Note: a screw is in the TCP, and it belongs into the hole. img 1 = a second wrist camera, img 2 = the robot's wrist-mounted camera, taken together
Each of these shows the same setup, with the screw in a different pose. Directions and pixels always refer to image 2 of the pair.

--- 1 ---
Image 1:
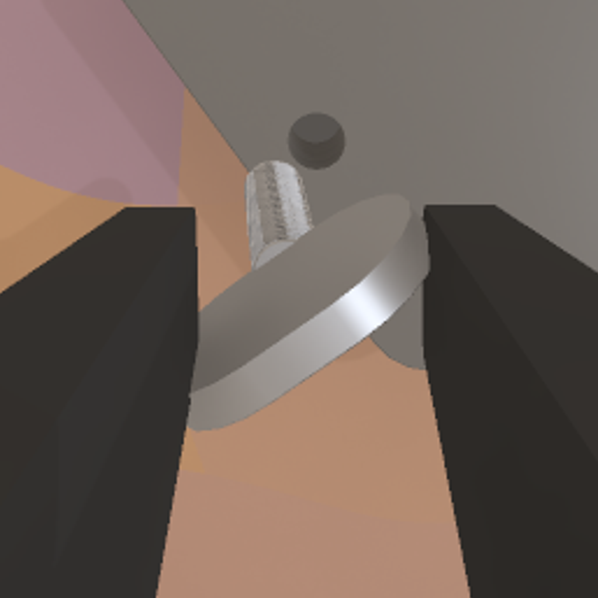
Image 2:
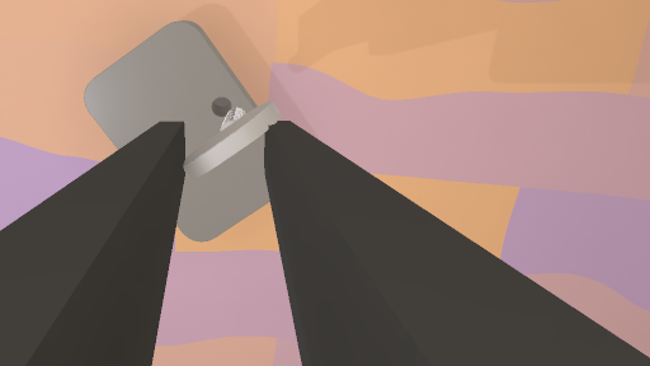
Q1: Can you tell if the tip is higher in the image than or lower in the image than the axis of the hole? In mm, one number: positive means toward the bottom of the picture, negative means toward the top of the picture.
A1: -1.3
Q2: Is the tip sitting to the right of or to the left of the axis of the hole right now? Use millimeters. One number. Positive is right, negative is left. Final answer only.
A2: 5.8

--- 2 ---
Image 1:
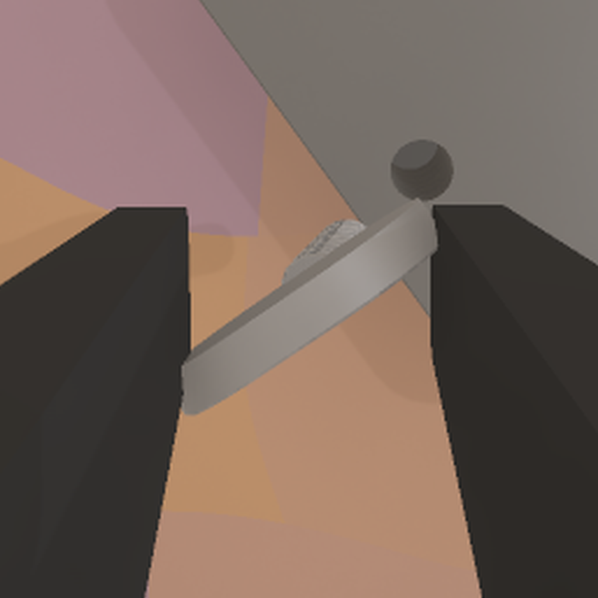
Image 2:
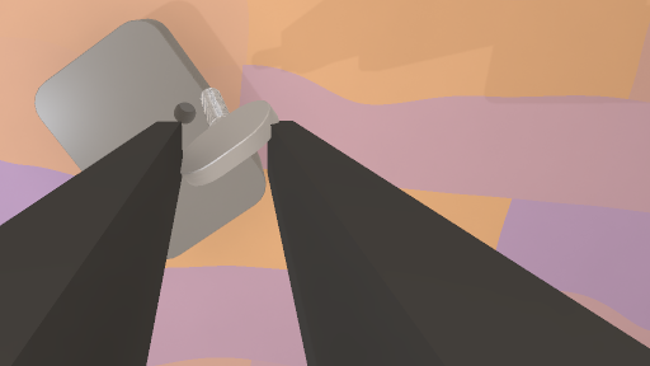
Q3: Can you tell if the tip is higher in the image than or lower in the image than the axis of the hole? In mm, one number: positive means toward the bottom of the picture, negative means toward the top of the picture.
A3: -8.2
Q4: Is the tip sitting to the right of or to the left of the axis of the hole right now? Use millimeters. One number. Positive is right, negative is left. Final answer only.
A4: 10.5

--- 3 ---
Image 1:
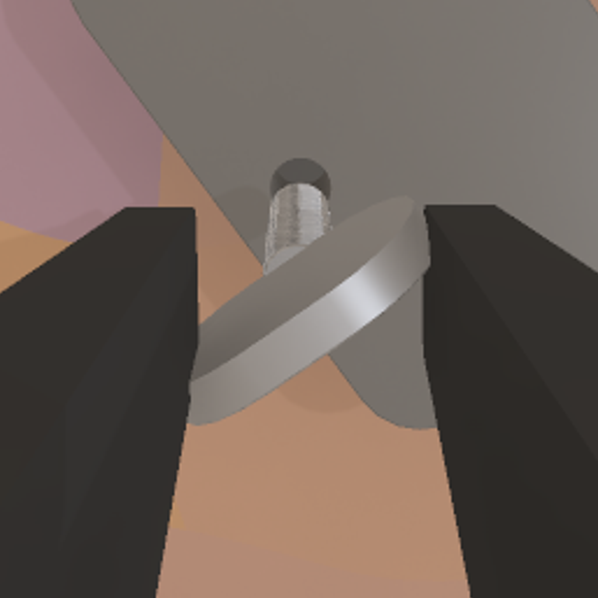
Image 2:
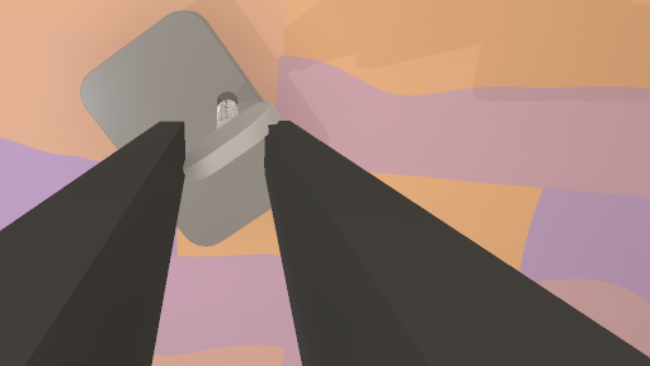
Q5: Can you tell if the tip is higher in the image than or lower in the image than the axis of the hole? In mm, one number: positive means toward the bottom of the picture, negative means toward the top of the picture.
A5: 0.0
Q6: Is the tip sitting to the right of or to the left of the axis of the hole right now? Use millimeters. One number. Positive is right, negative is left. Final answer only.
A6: 0.0

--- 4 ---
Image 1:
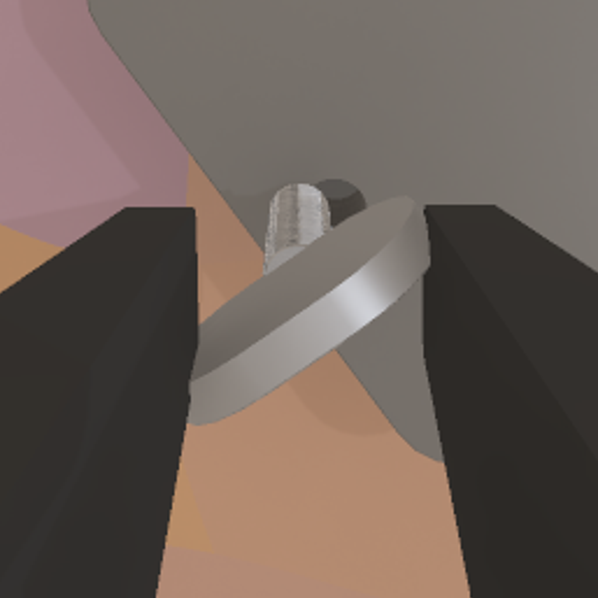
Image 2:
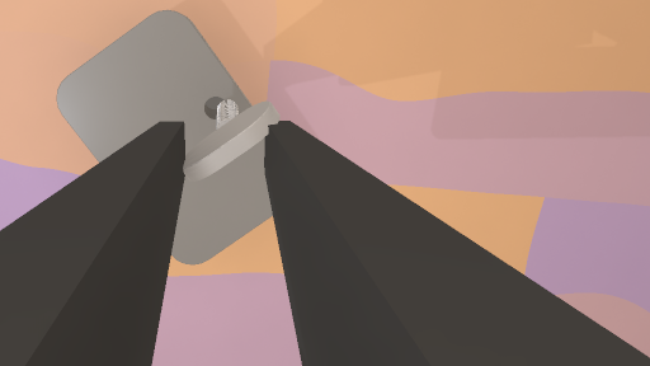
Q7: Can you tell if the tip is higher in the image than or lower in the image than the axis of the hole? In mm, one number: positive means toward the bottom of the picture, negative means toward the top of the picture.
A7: 0.3
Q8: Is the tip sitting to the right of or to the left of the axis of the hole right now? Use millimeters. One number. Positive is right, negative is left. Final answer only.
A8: 4.5
